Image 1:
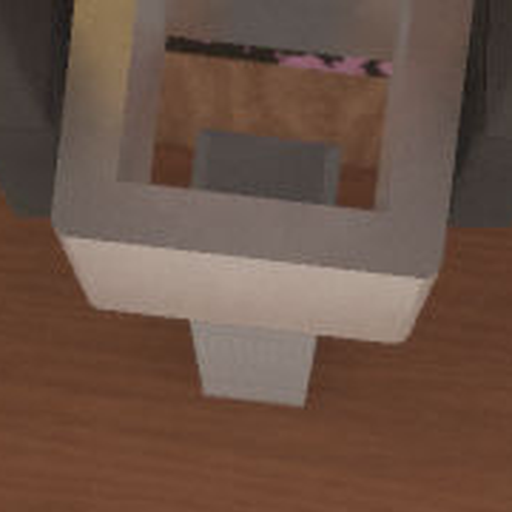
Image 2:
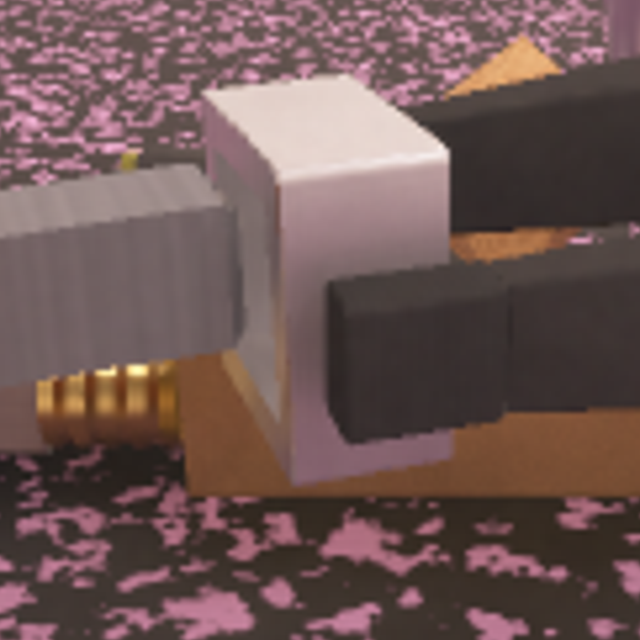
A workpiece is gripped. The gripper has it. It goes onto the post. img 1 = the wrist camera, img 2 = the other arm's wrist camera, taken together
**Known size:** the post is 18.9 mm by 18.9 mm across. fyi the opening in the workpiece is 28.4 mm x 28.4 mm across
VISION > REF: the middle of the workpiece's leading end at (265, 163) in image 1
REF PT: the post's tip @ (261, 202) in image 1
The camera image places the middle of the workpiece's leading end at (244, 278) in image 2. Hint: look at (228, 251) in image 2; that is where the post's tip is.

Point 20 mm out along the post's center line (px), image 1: (262, 110)
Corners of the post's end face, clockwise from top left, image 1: (210, 136), (326, 150), (312, 268), (197, 254)
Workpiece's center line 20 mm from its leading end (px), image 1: (267, 61)
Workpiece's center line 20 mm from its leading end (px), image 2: (393, 257)
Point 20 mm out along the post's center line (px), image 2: (379, 230)
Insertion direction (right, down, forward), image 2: [-0.97, 0.17, -0.18]
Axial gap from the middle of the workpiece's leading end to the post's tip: 1.8 mm
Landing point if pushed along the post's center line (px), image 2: (230, 280)
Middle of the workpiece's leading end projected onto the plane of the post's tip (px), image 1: (265, 170)

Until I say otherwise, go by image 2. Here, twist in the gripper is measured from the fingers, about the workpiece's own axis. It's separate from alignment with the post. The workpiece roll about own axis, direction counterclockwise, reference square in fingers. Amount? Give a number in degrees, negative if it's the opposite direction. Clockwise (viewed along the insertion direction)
-5

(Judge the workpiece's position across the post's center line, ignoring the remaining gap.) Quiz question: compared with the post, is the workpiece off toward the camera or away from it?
Away from it

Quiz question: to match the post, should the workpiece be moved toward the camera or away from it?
Toward it

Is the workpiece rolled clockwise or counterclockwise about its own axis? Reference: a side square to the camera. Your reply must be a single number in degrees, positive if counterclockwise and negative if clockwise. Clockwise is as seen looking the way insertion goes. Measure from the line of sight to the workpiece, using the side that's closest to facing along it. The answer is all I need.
21
